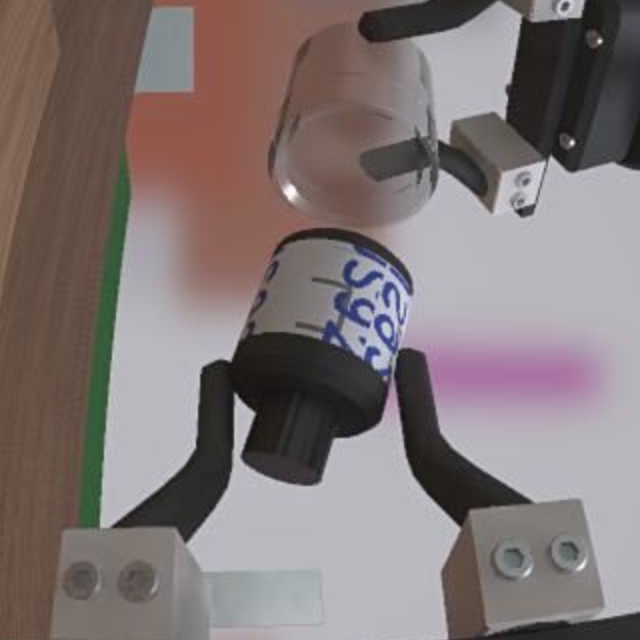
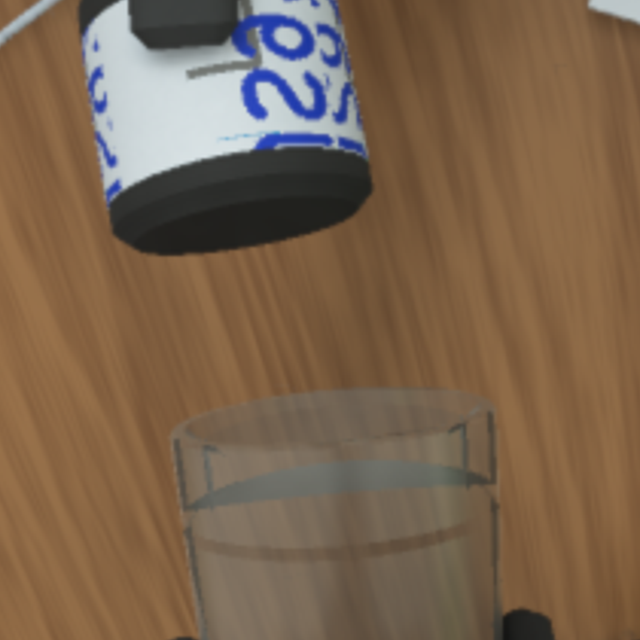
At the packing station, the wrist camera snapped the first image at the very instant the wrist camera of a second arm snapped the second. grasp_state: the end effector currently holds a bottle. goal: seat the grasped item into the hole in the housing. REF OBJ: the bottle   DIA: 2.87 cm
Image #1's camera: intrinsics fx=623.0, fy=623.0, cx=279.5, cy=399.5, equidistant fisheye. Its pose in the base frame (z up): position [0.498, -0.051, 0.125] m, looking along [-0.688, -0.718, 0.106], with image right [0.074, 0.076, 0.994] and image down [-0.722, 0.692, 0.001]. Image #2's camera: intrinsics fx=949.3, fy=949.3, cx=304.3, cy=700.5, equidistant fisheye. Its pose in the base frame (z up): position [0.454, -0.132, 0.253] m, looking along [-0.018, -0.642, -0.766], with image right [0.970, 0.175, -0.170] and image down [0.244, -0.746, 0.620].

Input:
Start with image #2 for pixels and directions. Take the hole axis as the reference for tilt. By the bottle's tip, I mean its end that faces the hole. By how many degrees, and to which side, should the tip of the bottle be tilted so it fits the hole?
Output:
4° to the left

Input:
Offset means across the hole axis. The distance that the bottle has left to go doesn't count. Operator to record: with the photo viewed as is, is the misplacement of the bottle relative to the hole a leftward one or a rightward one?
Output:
Leftward

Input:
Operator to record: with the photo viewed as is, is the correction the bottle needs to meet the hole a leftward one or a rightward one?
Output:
Rightward

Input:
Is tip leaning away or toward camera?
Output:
toward
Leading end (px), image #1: [344, 269]
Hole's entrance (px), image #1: [352, 172]
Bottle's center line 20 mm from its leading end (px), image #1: [317, 354]
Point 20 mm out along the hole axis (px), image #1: [346, 237]
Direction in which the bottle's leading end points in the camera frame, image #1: [0.30, -0.87, 0.39]
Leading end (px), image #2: [245, 227]
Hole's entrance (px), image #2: [331, 411]
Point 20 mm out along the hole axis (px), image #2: [314, 236]
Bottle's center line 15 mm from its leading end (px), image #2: [223, 103]
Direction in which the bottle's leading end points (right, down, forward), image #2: [0.17, 0.94, 0.29]
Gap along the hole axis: 21.8 mm
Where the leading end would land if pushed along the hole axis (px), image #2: [267, 417]
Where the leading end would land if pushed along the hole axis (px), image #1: [351, 197]
